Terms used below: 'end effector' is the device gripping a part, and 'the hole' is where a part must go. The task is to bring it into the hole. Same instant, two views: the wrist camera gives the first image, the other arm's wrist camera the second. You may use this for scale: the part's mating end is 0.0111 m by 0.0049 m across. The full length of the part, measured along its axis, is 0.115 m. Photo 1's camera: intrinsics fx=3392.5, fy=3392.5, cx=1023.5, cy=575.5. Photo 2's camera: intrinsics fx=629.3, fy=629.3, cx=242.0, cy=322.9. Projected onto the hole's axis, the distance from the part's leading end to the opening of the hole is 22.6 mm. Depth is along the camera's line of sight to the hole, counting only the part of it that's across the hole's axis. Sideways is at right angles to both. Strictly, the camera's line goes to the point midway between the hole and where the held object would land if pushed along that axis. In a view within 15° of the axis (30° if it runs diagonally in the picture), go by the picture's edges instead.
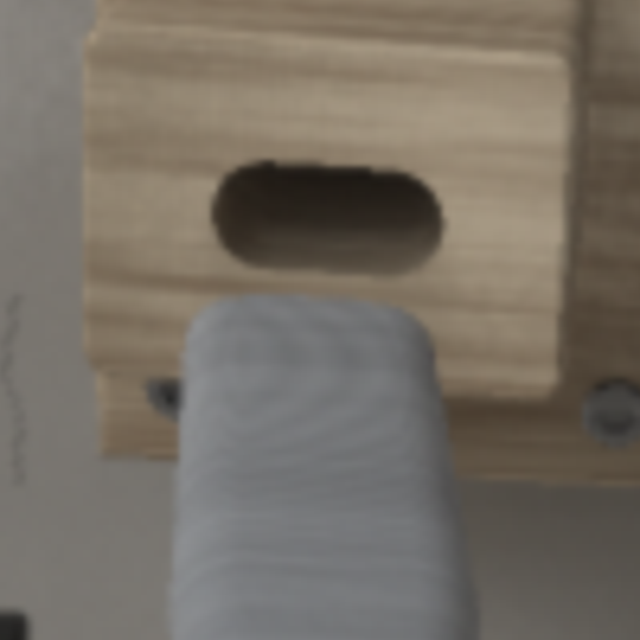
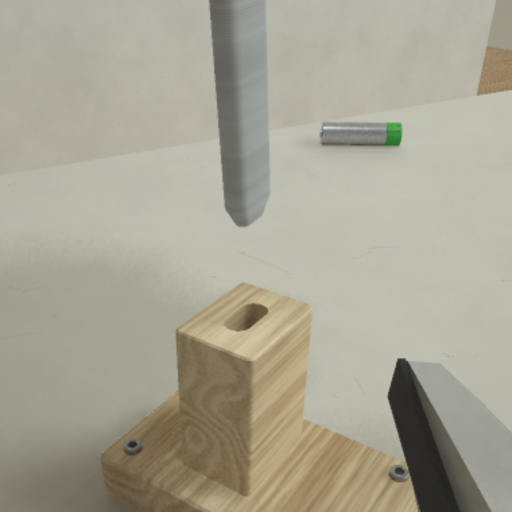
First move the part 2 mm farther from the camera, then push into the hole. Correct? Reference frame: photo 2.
No. Swing the part's back end 4° right and 6° farther from the camera, pivoting on its leading end. Then make that move, and slide it straight in.

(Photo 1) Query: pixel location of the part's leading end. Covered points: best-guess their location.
[308, 326]

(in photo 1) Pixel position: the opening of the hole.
[328, 219]

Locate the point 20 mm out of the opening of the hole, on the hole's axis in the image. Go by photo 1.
[284, 329]

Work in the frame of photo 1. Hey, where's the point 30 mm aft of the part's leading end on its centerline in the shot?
[322, 553]

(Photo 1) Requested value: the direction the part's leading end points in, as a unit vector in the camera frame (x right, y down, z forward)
[-0.21, -0.36, 0.91]

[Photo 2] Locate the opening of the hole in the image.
[246, 316]

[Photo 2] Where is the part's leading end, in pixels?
[248, 219]

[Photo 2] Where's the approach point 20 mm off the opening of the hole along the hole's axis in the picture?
[248, 228]

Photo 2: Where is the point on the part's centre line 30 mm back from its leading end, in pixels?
[240, 50]

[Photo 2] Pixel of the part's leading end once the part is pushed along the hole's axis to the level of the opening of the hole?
[246, 321]

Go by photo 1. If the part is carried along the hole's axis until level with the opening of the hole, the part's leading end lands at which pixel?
[355, 202]

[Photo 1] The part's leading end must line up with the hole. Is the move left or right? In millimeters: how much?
left, 1 mm

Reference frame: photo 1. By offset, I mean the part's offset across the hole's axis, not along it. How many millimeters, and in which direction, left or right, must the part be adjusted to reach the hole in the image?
1 mm, left

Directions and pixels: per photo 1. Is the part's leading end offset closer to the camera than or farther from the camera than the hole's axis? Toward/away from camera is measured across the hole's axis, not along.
closer

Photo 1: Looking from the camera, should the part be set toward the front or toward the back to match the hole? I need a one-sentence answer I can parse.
It should be set toward the back.
